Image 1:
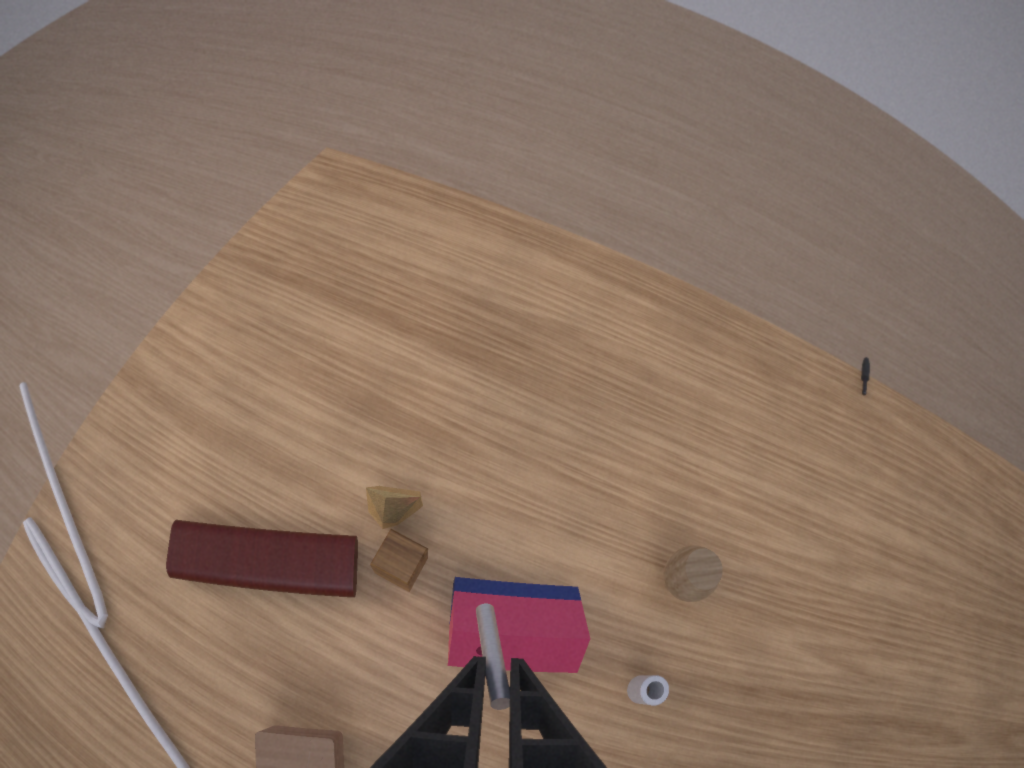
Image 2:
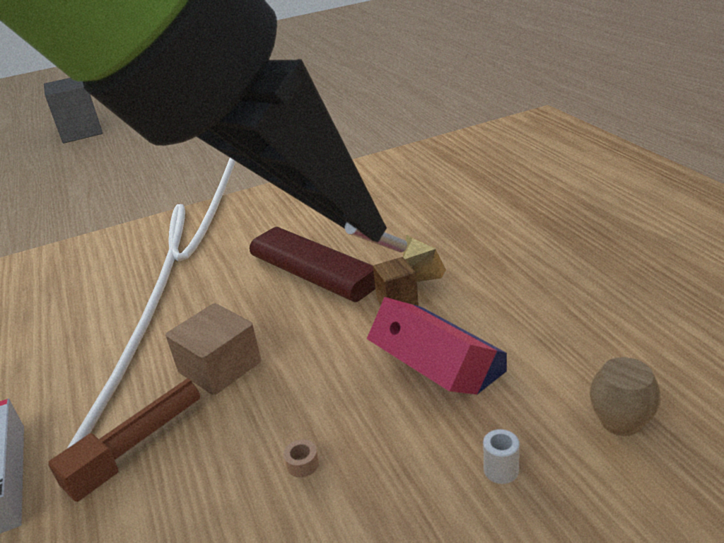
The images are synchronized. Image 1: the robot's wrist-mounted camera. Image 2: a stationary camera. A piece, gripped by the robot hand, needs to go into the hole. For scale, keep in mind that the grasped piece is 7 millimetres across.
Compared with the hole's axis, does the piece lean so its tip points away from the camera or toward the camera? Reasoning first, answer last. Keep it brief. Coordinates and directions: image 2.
If it were straight, the piece would be seen about 40° from end-on
It's seen about 34° from end-on
Its tail end leans 40 - 34 = 6° toward the camera, so its tip points away from the camera
So: away
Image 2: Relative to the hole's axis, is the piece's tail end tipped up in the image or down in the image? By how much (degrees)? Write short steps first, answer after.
Tip at (401, 245)
30 mm back along its center line: (368, 233)
If it were straight, that would be at (364, 232)
The difference has a component of 0.4 px down in the image
At about 2.06 px/mm, that's 0.4 / 2.06 = 0.2 mm
Its tail end leans asin(0.2 / 30) = 0° that way
So: 0°
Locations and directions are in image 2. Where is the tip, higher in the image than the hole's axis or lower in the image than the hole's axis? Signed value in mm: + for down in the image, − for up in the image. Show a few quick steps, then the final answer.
Tip at (401, 245), hole at (395, 328)
Gap along the axis ≈ 15.7 mm
Pushed straight in, it lands at (419, 252)
Its miss has a component of 79.4 px up in the image
Scale that way ≈ 1.86 px/mm
Offset = 79.4 / 1.86 = 42.7 mm
So: -42.7
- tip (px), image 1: (485, 610)
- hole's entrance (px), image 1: (484, 650)
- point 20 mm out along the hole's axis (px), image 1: (485, 684)
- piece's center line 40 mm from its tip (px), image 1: (499, 692)
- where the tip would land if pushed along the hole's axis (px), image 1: (484, 583)
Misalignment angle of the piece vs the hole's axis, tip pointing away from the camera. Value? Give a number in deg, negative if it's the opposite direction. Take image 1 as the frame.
0
